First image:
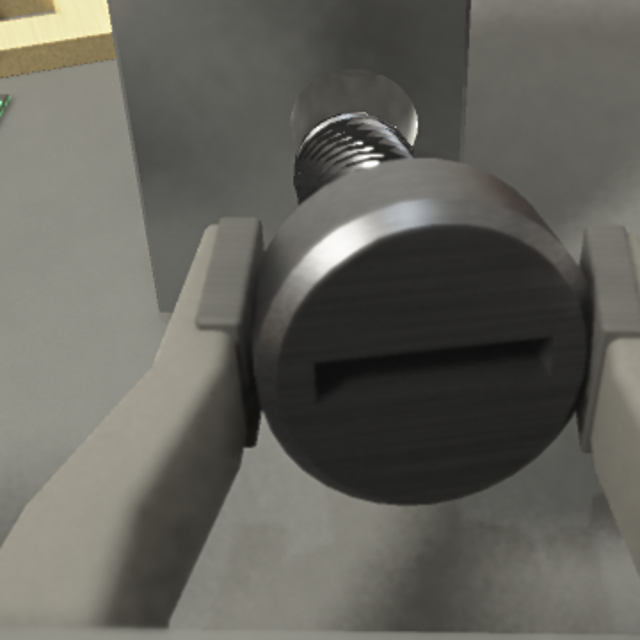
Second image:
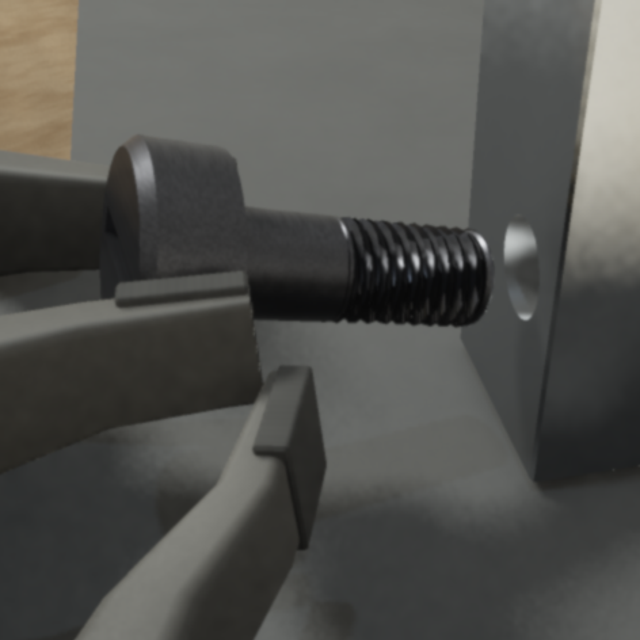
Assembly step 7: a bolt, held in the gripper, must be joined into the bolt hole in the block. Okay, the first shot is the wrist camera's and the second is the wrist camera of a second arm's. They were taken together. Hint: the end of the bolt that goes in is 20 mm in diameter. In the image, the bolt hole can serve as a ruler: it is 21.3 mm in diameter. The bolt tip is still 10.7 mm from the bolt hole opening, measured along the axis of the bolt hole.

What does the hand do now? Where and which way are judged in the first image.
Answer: Swing the bolt's back end 9° left and 15° away from the camera, pivoting on its tip. Move the bolt 1.7 mm toward the camera. Then guide it straight in.
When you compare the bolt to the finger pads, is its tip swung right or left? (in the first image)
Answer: Left
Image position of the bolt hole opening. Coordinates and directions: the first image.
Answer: (354, 124)
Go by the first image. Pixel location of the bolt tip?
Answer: (353, 168)
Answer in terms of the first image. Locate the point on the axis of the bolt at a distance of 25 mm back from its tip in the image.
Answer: (377, 227)
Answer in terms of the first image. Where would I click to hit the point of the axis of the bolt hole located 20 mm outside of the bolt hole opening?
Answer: (351, 193)
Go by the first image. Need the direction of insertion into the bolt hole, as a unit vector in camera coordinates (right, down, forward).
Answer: [-0.04, -0.59, 0.80]
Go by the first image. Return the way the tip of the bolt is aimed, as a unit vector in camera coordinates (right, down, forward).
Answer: [-0.21, -0.37, 0.90]
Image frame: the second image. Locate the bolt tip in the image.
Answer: (470, 278)
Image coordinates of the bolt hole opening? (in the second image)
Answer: (521, 267)
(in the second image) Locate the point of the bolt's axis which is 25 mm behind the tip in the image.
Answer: (354, 270)
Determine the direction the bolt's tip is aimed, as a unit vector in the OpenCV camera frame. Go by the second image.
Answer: [0.83, 0.00, 0.56]
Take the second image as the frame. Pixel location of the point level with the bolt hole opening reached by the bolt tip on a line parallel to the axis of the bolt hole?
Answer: (520, 274)
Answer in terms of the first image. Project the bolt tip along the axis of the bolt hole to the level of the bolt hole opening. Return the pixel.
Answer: (354, 133)
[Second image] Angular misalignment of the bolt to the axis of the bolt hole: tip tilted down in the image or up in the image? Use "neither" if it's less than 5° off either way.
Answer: Down
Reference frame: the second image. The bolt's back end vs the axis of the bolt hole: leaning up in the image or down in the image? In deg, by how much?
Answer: 7° up
